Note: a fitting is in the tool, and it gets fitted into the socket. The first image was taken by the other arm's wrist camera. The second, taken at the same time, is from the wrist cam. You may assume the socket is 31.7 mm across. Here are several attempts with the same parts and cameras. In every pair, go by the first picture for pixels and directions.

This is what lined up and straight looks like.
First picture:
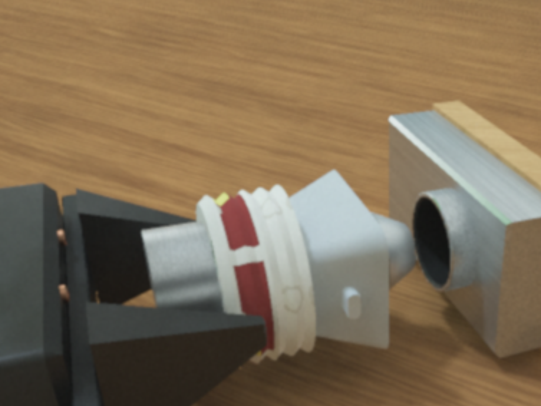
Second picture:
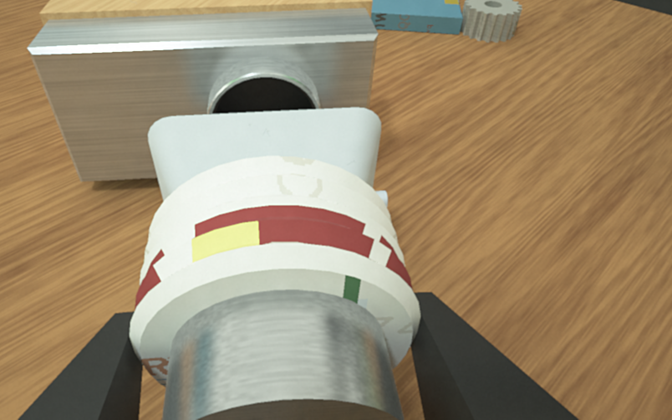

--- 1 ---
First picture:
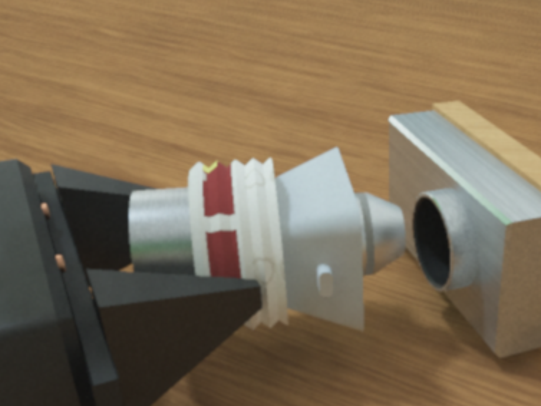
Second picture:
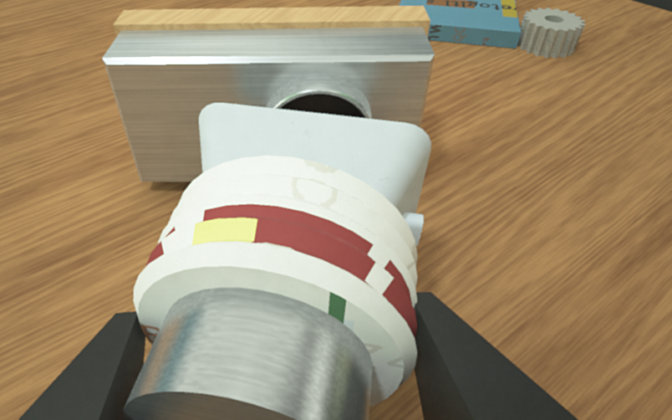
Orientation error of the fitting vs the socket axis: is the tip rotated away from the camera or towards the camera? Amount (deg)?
Towards, 9°
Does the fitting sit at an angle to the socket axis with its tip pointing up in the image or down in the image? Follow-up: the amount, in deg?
Down, 5°
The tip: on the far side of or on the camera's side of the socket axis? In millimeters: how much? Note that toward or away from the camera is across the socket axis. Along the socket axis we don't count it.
Camera's side, 4 mm
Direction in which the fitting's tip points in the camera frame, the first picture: [0.96, -0.10, 0.24]

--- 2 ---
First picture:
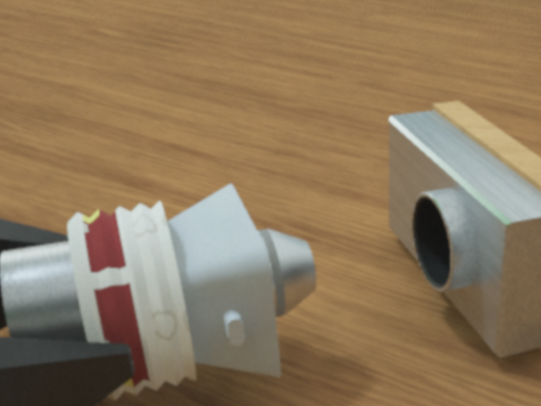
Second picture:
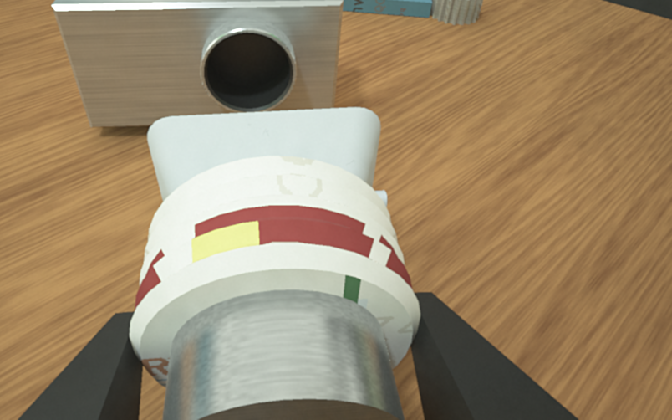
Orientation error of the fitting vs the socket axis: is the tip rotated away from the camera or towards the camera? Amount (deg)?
0°
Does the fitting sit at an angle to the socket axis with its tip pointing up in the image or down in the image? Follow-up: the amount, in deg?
0°
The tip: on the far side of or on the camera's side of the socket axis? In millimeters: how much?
Camera's side, 5 mm
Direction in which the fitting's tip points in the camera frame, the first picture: [0.90, -0.18, 0.39]
